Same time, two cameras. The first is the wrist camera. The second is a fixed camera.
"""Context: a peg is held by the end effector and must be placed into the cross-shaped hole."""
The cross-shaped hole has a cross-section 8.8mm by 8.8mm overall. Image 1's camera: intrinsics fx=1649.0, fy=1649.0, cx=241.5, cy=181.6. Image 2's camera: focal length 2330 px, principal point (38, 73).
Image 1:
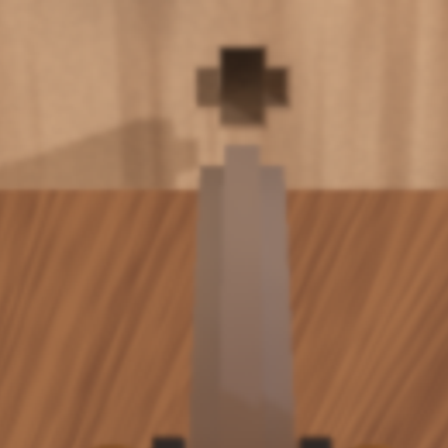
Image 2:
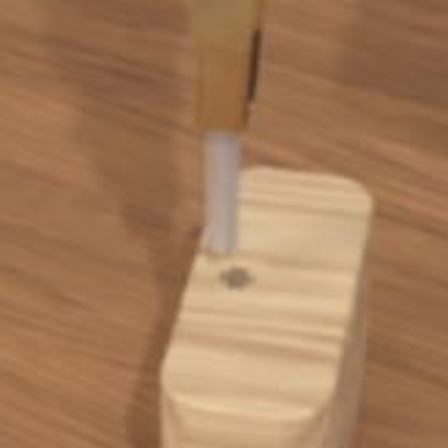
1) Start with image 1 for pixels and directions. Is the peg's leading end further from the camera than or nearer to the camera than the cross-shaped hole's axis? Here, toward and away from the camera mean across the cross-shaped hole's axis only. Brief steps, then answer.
Image 1: leading end at (242, 178), cross-shaped hole at (241, 88)
Image 2: leading end at (222, 245), cross-shaped hole at (237, 276)
Let g be the gap along the axis, d the offset away from image 1's camera, and s the offset to the right in image 1
s ≈ 0.1 mm
In image 1 it looks 8.2 mm out along the axis: 0.5 g + 0.87 d = 8.2
In image 2 it looks 7.8 mm out along the axis: 0.78 g + 0.1 d - 0.62 s = 7.8
Solving: g = 9.6 mm, d = 3.9 mm
Final answer: further
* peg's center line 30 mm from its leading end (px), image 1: (242, 392)
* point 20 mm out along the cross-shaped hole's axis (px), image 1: (241, 206)
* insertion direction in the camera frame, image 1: [0.00, -0.55, 0.84]
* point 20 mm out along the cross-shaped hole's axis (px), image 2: (238, 214)
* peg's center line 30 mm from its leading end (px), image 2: (223, 149)
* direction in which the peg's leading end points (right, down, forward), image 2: [0.04, 0.83, 0.55]
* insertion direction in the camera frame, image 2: [0.04, 0.83, 0.55]
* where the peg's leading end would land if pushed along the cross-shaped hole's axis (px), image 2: (222, 275)
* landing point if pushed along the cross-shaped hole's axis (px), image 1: (242, 124)
